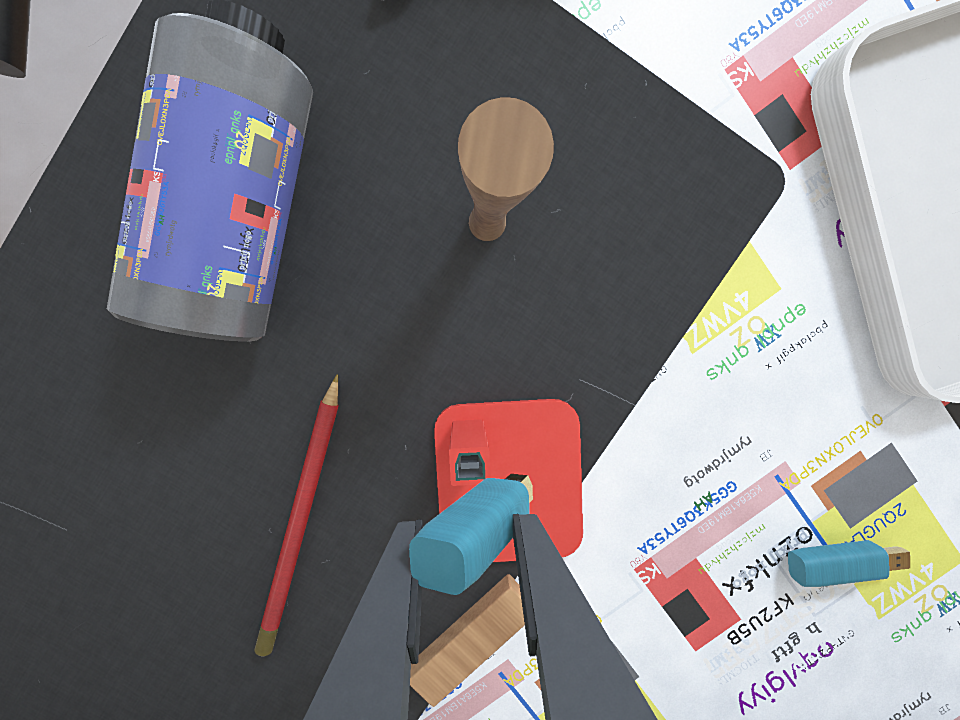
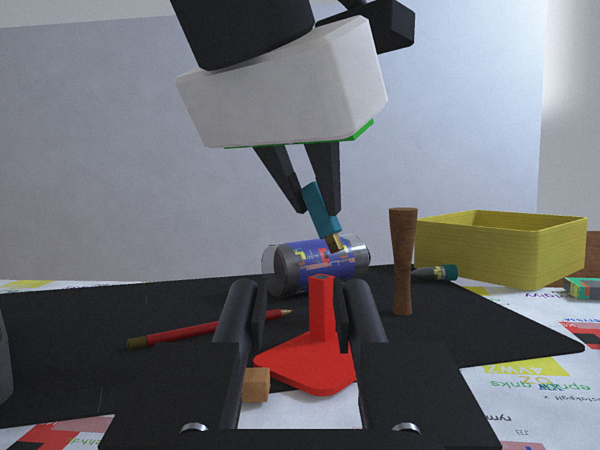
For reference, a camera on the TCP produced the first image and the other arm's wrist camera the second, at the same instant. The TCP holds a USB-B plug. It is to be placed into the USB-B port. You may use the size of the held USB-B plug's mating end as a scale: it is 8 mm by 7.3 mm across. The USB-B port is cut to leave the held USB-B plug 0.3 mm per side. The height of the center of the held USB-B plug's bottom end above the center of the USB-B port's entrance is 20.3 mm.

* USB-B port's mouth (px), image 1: [469, 466]
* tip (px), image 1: [520, 485]
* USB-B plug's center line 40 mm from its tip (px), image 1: [458, 544]
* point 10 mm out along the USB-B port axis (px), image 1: [470, 476]
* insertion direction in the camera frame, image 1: [-0.02, -0.09, 1.00]
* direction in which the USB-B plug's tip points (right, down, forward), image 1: [0.45, -0.10, 0.89]
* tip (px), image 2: [338, 251]
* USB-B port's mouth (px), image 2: [321, 276]
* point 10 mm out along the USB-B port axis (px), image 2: [321, 263]
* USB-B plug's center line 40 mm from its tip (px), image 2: [315, 198]
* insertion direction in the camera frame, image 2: [0.02, 0.99, 0.14]
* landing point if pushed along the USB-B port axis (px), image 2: [338, 280]
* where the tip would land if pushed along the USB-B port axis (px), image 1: [513, 464]
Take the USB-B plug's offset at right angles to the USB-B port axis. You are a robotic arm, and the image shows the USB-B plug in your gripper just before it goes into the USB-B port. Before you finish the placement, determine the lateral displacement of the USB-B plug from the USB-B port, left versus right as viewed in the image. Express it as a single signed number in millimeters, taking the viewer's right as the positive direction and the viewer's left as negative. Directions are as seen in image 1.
+15.0 mm
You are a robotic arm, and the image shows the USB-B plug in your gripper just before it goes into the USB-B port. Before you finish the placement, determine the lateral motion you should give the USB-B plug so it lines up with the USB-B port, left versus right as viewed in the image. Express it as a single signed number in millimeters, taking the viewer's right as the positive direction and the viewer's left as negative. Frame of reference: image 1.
-15.0 mm
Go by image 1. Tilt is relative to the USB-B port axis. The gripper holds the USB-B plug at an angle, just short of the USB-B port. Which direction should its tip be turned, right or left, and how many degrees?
Left, 27.6 degrees
